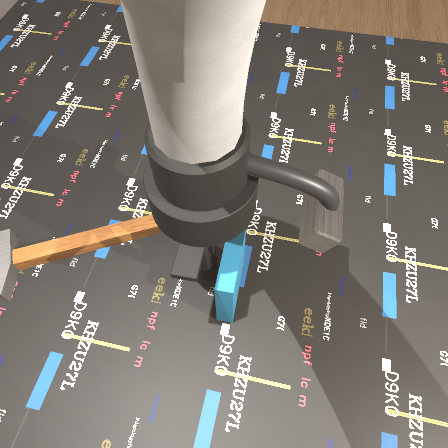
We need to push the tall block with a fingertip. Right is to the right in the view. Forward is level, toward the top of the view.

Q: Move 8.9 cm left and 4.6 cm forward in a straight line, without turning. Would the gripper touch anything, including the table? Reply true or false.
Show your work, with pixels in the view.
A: Path of the gripper's tip: (210, 272) to (132, 235)
Height above the table: 0.9 cm to 0.9 cm
After 8.5 cm, a finger hits the hammer at (140, 230).
Answer: true
